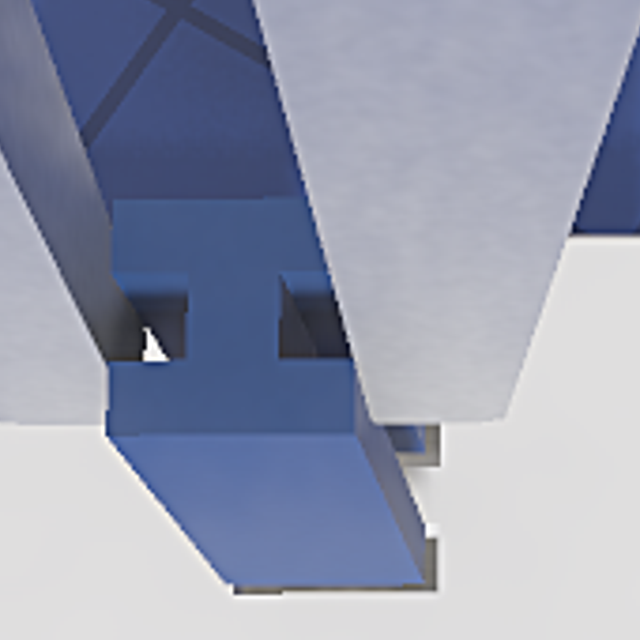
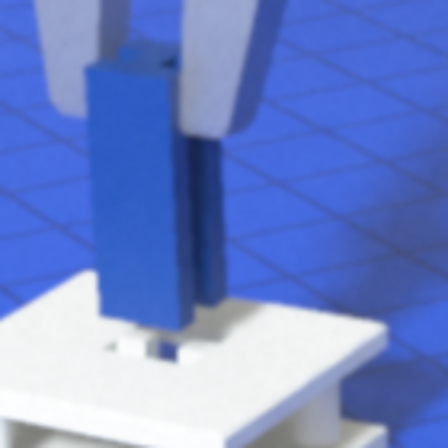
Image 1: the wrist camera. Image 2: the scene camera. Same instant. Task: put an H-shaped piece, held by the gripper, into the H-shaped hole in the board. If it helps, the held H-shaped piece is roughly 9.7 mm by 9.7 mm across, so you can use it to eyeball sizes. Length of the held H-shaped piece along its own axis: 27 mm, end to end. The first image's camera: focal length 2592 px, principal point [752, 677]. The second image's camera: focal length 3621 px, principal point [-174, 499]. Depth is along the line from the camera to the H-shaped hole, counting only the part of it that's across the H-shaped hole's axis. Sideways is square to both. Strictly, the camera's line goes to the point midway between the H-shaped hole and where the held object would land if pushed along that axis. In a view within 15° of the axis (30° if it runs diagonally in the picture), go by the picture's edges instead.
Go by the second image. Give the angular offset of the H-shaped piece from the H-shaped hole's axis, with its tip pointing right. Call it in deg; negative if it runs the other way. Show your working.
Tip at [163, 307]
20 mm back along its center line: [154, 124]
If it were straight, that would be at [158, 121]
The difference has a component of 4.2 px left
At about 9.99 px/mm, that's 4.2 / 9.99 = 0.4 mm
Its rear end leans asin(0.4 / 20) = 1° that way, so its tip points right
Final answer: 1
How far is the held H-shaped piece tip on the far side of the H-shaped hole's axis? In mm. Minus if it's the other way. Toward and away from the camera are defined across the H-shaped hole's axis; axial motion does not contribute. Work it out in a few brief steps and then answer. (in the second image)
The second image: tip at [163, 307], H-shaped hole at [168, 341]
The first image: tip at [326, 489], H-shaped hole at [337, 495]
Let g be the gap along the axis, d the offset away from the second image's camera, and s the offset to the right in the second image
s ≈ -0.5 mm
In the second image it looks 3.4 mm out along the axis: 0.93 g + 0.36 d = 3.4
In the first image it looks 0.5 mm out along the axis: 0.32 g + 0.94 d + 0.12 s = 0.5
Solving: g = 3.9 mm, d = -0.7 mm
Final answer: -0.7
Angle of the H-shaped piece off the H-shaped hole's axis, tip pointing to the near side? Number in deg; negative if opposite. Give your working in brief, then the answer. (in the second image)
If it were straight, the H-shaped piece would be seen about 69° from end-on
It's seen about 67° from end-on
Its rear end leans 69 - 67 = 2° to the near side, so its tip points to the far side
Final answer: -2
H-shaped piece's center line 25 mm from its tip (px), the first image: [241, 331]
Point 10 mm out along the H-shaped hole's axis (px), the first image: [310, 434]
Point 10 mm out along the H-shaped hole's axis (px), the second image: [166, 249]
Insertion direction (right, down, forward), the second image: [0.06, 0.91, 0.40]
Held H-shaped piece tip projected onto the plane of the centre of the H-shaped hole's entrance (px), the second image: [164, 343]
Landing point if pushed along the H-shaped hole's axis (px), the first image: [337, 512]
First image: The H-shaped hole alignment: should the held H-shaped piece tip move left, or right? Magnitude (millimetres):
Right, 0.4 mm
